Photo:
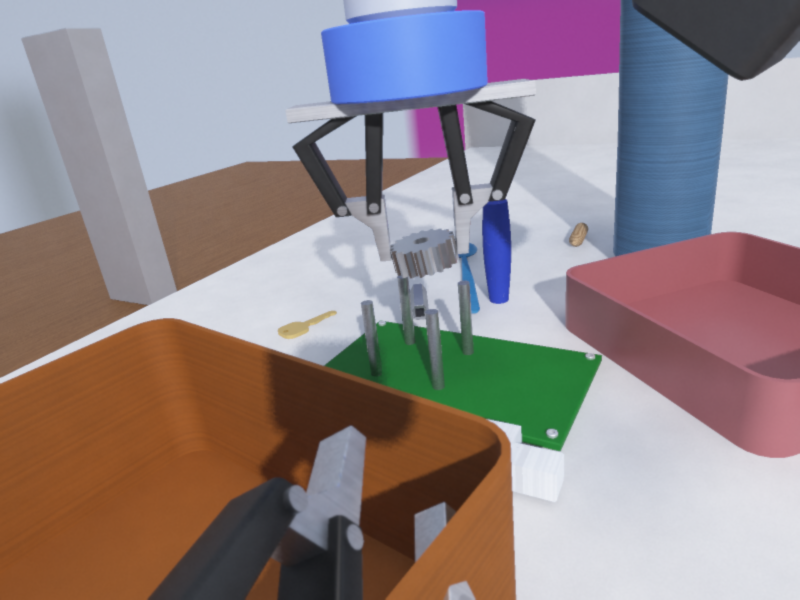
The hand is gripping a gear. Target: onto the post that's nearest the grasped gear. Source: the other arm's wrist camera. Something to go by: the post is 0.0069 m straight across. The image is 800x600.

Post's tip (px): (431, 311)
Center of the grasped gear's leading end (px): (427, 264)
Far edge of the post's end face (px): (431, 308)
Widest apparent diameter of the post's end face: 13 px
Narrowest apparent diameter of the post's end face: 6 px
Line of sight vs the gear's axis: 70°
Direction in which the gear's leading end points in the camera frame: [0.25, 0.89, 0.39]
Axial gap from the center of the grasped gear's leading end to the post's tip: 25.9 mm
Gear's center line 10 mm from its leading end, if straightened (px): (425, 245)
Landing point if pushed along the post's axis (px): (431, 311)
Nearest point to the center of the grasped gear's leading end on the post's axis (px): (427, 264)
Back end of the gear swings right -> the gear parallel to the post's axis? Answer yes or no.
Yes
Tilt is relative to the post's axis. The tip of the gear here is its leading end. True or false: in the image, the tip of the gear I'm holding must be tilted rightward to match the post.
False
